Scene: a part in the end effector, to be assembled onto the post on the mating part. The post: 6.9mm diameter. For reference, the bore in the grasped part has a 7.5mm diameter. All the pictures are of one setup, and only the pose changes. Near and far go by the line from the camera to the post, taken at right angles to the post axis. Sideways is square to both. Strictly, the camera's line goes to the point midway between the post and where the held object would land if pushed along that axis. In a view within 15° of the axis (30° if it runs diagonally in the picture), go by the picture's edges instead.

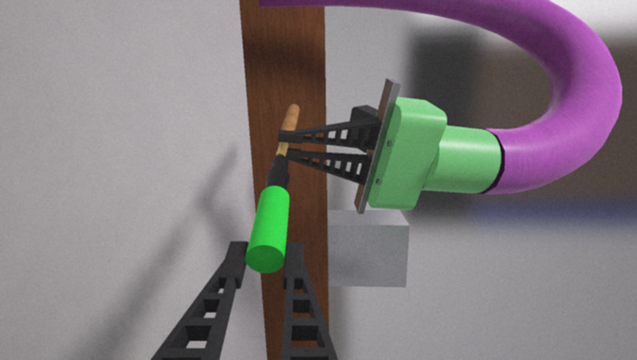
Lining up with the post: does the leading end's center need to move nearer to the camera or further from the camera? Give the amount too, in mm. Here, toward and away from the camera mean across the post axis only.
further, 0.6 mm
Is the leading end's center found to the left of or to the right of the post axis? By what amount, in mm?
right, 1.2 mm
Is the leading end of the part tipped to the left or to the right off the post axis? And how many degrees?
left, 3°
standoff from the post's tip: 7.4 mm

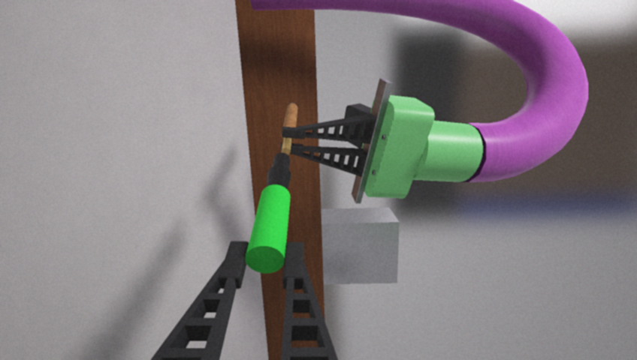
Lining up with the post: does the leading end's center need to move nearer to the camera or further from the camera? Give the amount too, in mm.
further, 6.5 mm
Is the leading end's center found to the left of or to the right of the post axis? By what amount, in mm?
left, 1.7 mm
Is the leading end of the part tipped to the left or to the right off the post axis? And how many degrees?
0°
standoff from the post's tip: 27.2 mm

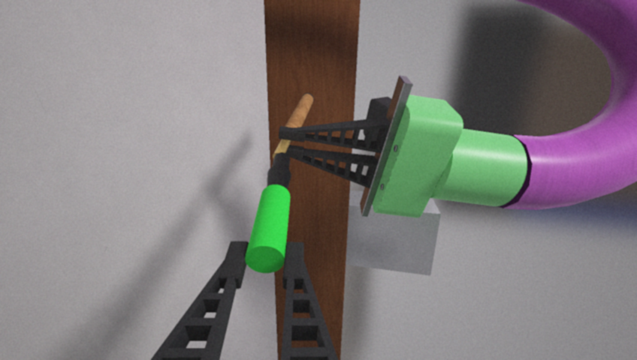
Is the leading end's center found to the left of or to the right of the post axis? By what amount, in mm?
right, 3.5 mm
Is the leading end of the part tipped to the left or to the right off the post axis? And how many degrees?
left, 7°
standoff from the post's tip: 1.2 mm

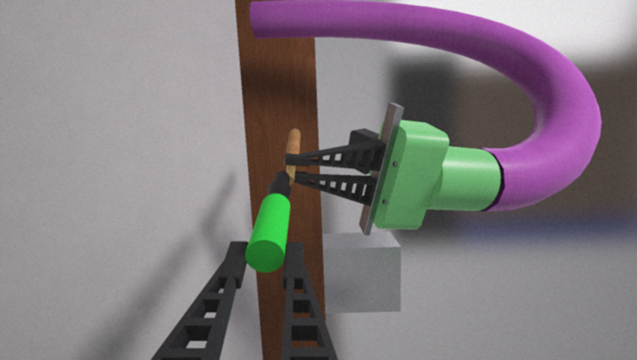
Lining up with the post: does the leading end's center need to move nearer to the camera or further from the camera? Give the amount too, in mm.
further, 1.5 mm
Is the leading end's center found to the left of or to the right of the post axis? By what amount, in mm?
left, 5.3 mm
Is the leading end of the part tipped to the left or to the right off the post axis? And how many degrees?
right, 1°
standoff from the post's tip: 0.6 mm

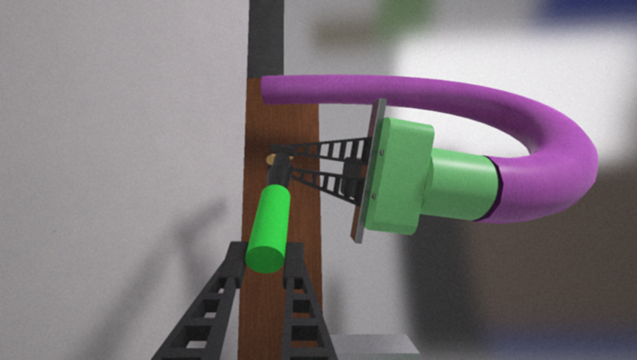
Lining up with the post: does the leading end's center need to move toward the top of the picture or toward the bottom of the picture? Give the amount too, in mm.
down, 0.4 mm
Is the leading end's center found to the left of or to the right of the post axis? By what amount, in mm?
right, 7.9 mm
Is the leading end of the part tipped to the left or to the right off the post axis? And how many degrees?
left, 2°
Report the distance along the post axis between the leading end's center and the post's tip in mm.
Can't tell exactly when looking along the axis: roughly 0 to 20 mm. A look from the side would help.

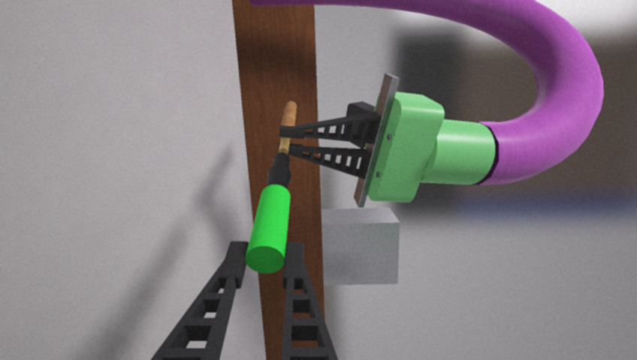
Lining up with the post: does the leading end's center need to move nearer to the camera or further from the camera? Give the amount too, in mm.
0.0 mm
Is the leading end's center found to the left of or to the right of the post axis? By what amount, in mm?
0.0 mm
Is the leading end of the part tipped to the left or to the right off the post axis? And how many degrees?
0°
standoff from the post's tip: 11.2 mm

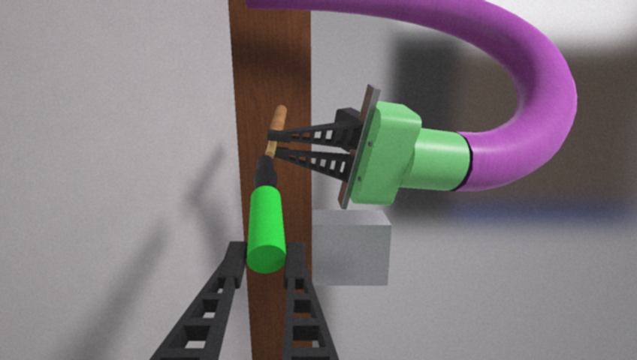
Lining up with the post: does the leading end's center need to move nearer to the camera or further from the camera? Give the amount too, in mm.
further, 5.6 mm
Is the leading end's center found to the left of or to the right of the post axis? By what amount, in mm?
left, 1.7 mm
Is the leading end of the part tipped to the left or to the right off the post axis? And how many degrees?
left, 7°
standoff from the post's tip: 22.6 mm

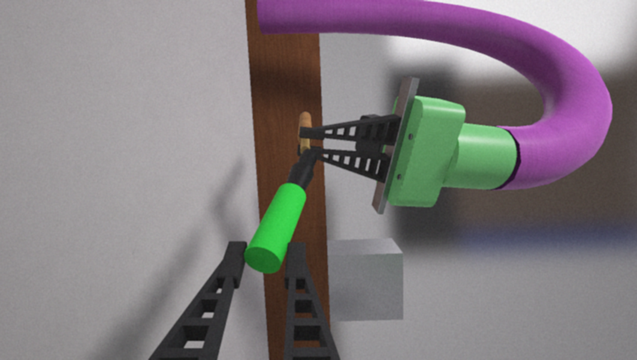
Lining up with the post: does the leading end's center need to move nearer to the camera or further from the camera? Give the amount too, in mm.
nearer, 0.3 mm
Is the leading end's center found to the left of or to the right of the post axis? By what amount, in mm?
right, 3.2 mm
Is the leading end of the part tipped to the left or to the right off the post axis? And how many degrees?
right, 13°
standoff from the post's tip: 10.3 mm
